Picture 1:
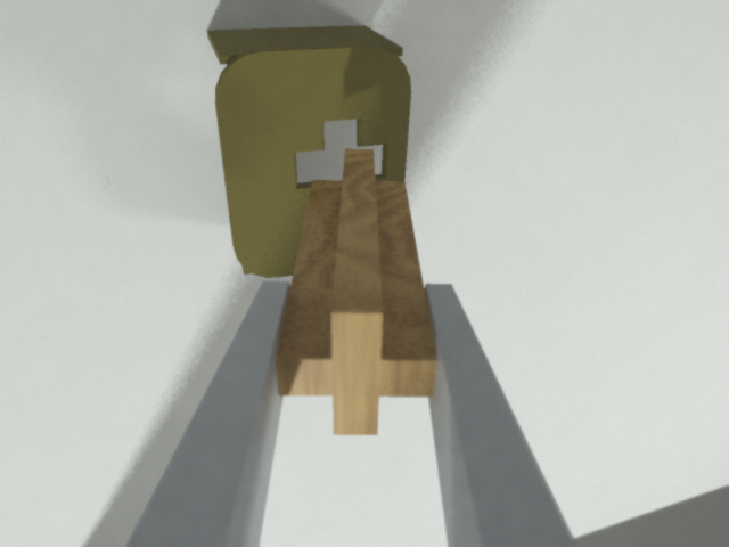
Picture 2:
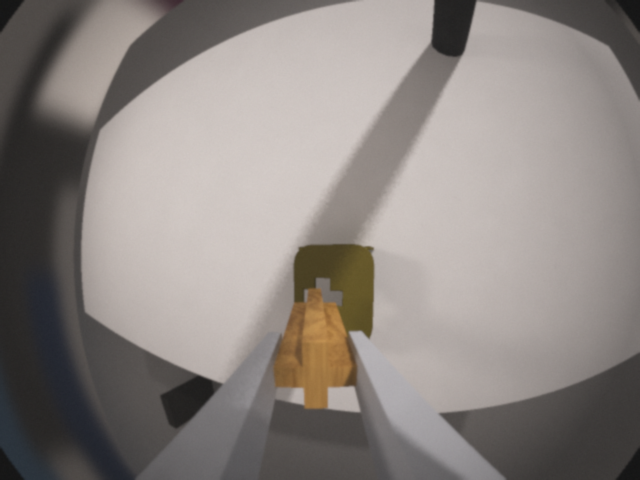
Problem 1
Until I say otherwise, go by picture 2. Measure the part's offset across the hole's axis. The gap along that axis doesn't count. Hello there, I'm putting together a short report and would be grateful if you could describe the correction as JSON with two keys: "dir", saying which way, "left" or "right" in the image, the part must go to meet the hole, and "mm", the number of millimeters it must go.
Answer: {"dir": "left", "mm": 3}
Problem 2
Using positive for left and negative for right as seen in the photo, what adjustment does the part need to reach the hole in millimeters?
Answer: +3 mm
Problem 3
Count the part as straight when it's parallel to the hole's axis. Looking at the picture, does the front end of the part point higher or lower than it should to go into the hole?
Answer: higher
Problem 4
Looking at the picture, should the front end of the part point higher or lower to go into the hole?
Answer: lower
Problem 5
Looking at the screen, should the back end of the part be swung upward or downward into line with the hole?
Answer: upward
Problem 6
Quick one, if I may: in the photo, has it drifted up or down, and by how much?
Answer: Down, 3 mm
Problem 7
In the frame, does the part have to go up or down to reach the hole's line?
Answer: It has to go up in the frame.
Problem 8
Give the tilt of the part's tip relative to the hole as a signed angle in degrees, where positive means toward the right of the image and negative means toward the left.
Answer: -18°
